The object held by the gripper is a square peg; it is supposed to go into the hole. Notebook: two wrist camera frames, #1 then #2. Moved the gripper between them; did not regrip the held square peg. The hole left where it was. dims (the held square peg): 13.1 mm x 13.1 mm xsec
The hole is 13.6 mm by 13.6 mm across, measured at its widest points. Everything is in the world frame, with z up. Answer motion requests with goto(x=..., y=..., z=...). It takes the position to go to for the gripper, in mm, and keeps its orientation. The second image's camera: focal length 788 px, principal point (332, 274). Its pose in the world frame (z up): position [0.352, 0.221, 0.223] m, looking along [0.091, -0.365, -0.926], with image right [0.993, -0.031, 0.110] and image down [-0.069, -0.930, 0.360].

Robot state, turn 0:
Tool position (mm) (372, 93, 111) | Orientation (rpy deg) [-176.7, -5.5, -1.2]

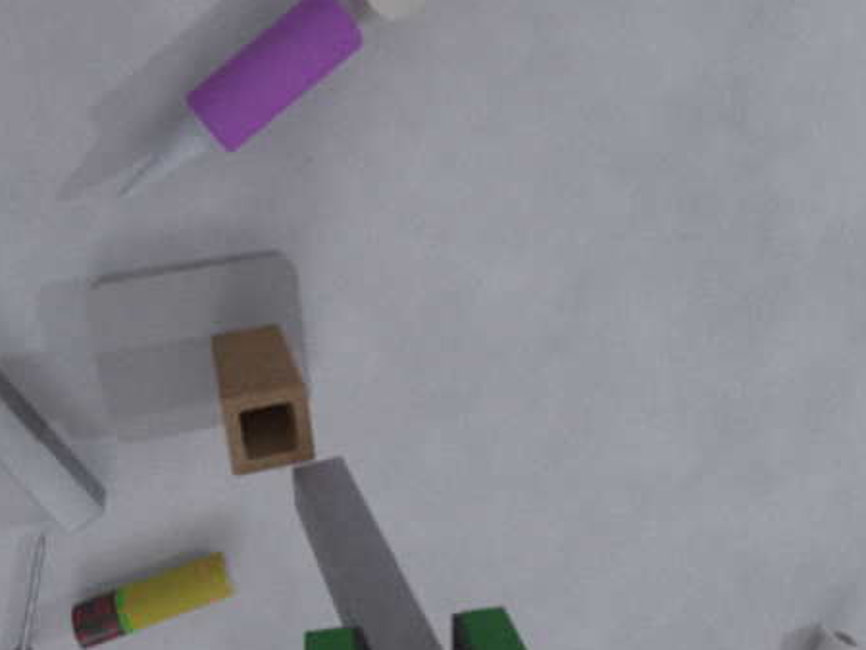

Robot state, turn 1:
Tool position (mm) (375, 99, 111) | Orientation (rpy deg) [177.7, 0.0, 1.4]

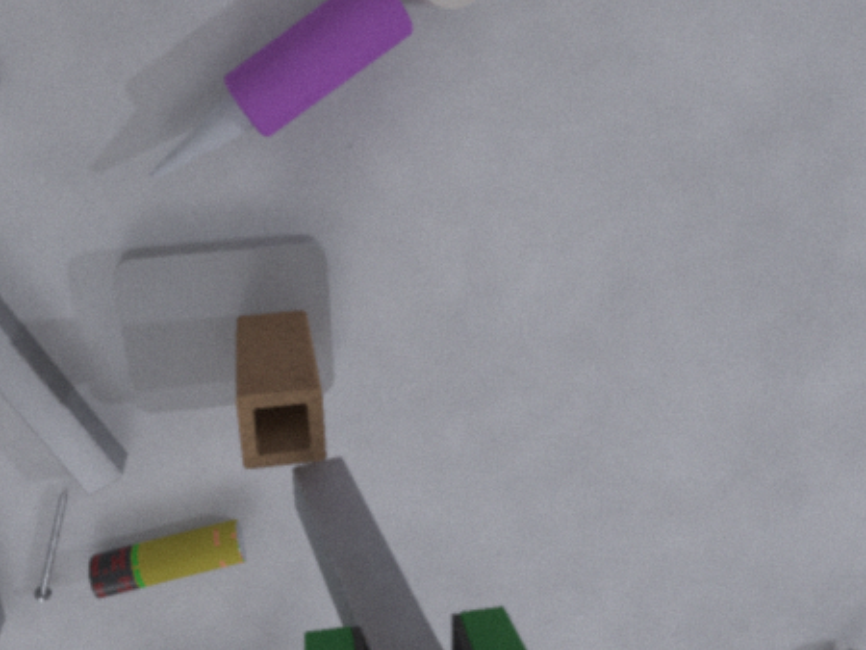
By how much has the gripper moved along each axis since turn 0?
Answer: (3, 6, 0)
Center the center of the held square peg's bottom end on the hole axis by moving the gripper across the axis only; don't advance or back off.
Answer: goto(x=367, y=112, z=111)
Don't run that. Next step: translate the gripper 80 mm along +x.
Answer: goto(x=455, y=99, z=111)
